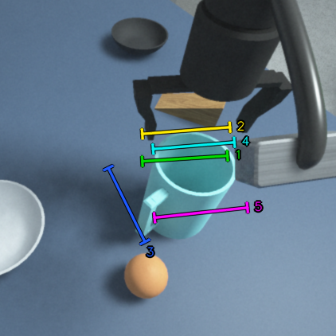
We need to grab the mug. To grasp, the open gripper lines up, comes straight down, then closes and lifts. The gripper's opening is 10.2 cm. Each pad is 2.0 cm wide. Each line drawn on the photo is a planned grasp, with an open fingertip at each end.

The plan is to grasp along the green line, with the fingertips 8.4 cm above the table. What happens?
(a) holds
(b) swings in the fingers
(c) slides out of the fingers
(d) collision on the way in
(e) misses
a
